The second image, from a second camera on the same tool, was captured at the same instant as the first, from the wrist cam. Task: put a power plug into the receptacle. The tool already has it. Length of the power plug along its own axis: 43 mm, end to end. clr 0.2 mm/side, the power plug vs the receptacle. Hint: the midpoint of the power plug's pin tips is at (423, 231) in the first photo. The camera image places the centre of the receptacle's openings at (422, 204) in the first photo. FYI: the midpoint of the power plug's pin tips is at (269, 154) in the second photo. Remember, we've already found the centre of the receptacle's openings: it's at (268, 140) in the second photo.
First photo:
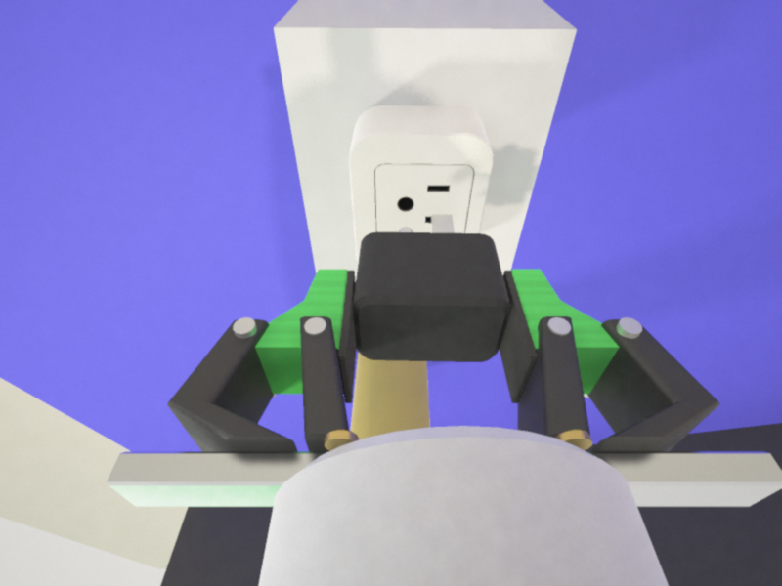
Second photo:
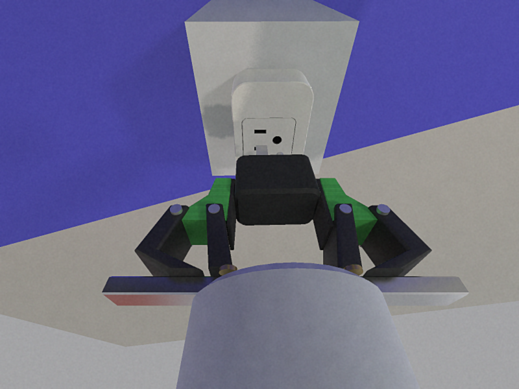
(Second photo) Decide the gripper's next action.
It's lined up and straight, so guide it straight in.
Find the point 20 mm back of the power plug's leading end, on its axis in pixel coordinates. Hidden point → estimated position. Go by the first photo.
(426, 273)
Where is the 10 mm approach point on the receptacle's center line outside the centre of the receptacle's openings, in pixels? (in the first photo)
(423, 221)
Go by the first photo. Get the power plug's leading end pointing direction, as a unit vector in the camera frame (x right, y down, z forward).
[0.03, -0.71, 0.71]
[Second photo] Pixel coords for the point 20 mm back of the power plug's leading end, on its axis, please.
(272, 177)
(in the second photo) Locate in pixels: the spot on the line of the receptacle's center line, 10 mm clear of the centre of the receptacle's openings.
(269, 149)
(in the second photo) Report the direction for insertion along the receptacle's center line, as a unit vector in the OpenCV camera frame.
[-0.02, -0.71, 0.71]
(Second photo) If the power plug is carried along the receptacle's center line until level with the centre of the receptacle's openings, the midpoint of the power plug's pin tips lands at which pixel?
(268, 140)
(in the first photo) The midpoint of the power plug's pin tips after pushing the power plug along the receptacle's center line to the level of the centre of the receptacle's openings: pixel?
(422, 204)
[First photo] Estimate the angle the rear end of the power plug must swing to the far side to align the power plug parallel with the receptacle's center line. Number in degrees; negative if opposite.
0
